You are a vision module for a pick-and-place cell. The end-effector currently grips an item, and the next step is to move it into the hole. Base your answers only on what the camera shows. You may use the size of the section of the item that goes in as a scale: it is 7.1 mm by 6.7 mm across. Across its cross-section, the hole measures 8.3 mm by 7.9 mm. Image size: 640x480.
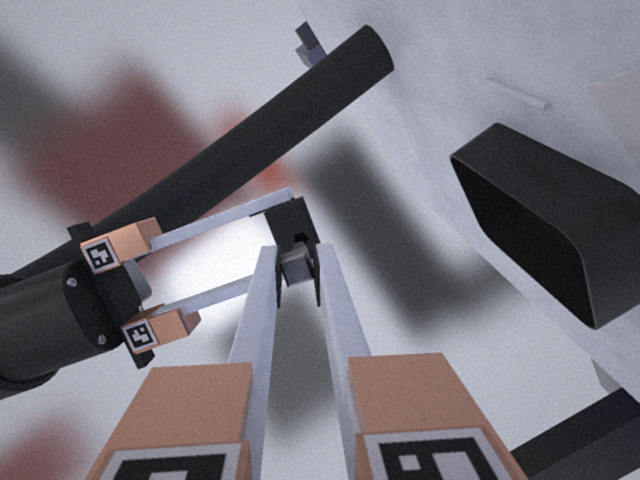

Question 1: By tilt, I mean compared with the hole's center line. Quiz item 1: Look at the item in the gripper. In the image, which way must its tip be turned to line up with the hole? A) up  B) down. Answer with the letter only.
A
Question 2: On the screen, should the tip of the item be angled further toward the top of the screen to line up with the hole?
Yes
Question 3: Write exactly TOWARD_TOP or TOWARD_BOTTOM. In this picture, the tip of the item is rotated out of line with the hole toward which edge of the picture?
TOWARD_BOTTOM
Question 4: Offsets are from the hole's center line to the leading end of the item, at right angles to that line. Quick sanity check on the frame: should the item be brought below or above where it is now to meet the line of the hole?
Above
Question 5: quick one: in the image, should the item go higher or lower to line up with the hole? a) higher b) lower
a
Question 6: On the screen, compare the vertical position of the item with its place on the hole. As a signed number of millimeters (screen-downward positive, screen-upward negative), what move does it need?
-2 mm
